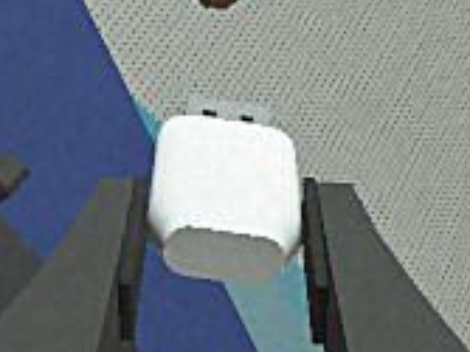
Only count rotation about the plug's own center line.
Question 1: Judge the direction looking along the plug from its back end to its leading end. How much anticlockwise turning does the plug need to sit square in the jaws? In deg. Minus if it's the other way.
8.5

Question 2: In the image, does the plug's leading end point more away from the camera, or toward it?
away
